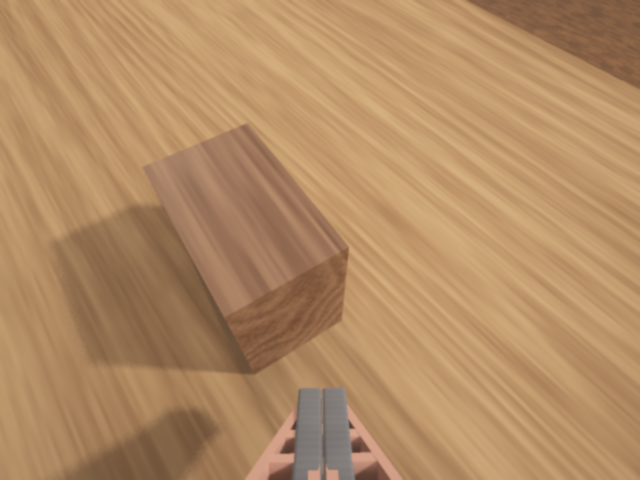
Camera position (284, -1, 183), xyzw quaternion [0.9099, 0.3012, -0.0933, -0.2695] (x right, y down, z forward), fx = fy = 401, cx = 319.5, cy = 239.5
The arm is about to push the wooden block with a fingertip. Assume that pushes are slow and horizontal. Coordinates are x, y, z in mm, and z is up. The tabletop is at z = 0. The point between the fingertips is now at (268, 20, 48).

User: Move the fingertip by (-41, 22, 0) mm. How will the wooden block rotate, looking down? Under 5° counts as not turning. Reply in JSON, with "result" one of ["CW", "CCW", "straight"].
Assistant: {"result": "straight"}

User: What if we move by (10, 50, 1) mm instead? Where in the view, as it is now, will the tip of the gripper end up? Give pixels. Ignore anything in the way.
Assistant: (425, 303)

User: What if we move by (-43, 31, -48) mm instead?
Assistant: (289, 314)

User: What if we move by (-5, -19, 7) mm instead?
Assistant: (270, 444)

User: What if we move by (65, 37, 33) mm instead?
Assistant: (635, 413)

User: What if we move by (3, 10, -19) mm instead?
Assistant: (344, 397)

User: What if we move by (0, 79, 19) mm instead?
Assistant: (452, 206)
